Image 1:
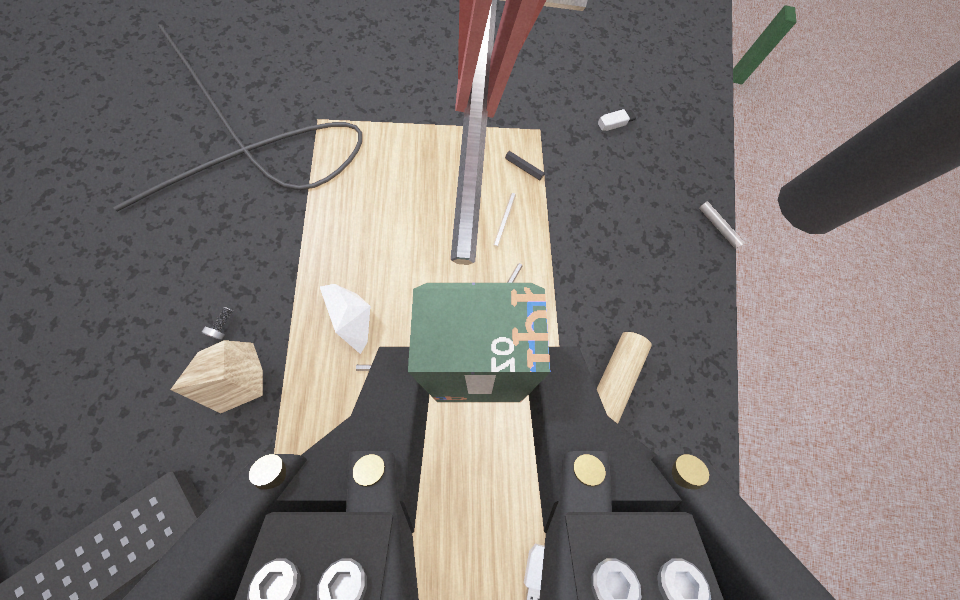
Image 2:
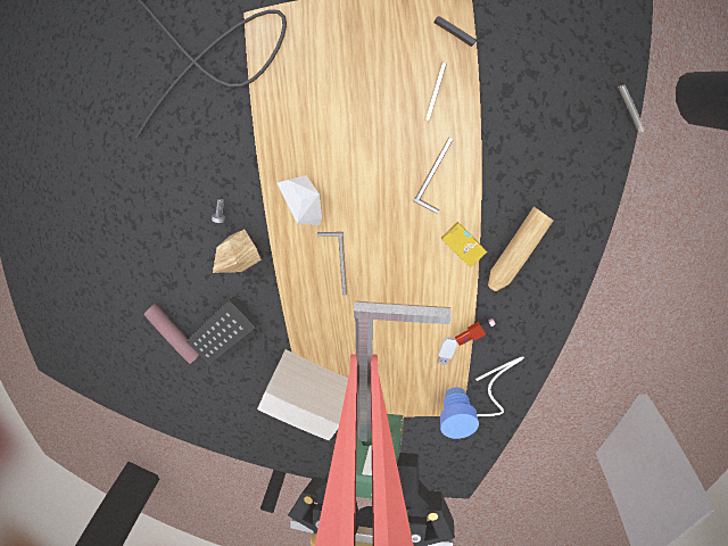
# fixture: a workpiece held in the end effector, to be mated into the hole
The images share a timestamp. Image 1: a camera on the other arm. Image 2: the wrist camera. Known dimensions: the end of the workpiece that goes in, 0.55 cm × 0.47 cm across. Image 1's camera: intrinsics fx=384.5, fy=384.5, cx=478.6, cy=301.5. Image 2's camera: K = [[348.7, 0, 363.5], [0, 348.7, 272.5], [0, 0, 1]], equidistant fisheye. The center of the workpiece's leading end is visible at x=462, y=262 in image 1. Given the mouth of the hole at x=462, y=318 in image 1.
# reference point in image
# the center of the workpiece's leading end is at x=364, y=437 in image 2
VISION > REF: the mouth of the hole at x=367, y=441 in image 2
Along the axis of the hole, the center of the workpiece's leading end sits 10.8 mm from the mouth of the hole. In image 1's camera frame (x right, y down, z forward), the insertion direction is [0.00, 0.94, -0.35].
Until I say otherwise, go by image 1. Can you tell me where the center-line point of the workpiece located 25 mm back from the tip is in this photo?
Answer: x=472, y=157
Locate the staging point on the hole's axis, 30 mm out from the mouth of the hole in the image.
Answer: x=464, y=205
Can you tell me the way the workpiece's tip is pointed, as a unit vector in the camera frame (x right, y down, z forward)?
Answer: [-0.08, 0.98, -0.17]
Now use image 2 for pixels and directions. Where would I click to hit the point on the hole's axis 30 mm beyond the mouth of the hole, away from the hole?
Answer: x=364, y=395
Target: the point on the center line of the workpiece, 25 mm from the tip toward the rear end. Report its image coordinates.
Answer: x=364, y=405
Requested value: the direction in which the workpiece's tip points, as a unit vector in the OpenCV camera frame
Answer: [0.00, 0.84, 0.54]
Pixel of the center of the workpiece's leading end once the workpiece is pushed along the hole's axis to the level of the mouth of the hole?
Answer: x=365, y=452
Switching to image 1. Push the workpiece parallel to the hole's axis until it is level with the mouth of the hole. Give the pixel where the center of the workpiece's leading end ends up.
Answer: x=462, y=308
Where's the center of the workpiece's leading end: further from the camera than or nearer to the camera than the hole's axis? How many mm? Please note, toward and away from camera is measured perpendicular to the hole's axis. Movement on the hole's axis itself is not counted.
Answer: 6.6 mm nearer
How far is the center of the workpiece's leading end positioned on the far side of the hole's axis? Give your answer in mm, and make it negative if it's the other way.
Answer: -6.6
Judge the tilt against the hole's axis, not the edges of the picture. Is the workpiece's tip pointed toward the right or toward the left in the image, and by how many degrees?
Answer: Toward the left, 4°
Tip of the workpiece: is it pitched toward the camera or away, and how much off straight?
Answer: Away, 11°
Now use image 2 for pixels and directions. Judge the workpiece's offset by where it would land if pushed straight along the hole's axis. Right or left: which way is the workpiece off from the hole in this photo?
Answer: It's off to the left.
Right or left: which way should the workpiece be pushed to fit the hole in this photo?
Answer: It should be pushed to the right.
